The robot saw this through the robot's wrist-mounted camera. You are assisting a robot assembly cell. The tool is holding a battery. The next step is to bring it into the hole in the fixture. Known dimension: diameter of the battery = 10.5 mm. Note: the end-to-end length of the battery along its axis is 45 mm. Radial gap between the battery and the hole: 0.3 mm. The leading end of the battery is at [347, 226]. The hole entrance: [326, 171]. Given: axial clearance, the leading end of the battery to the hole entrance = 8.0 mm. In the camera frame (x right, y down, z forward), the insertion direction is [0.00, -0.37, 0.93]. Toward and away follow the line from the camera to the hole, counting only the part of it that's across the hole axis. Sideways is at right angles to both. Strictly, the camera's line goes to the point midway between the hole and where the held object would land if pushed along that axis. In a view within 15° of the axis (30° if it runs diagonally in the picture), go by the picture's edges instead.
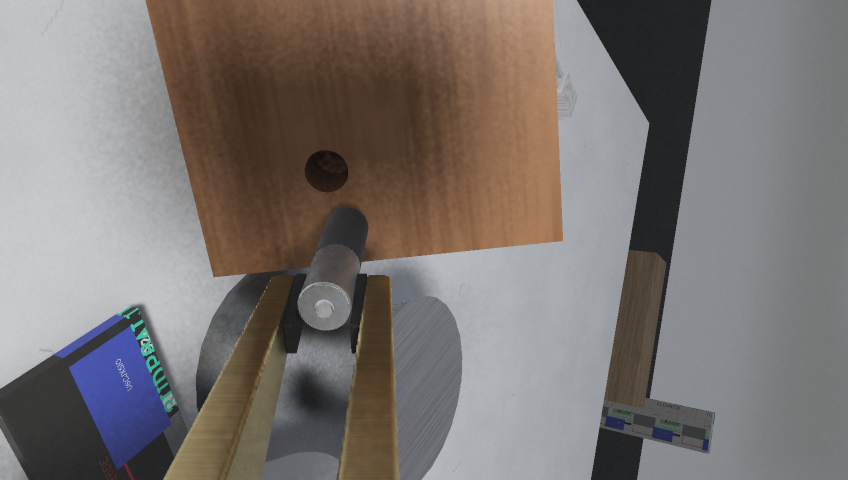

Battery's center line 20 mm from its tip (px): [338, 258]
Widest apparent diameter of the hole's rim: 44 px
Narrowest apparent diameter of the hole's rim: 41 px
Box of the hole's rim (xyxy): [304, 150, 348, 192]
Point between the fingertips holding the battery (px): [332, 286]
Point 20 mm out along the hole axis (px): [315, 195]
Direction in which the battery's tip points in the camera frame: [0.00, -0.37, 0.93]
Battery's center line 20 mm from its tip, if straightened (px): [338, 258]
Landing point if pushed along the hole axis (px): [350, 216]
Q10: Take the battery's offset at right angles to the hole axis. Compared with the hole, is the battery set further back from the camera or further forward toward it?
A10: Further back
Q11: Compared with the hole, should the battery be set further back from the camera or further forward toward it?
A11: Further forward
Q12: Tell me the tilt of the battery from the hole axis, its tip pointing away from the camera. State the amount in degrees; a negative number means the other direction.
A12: 0
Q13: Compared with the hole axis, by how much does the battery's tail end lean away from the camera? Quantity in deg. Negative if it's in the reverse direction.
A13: 0
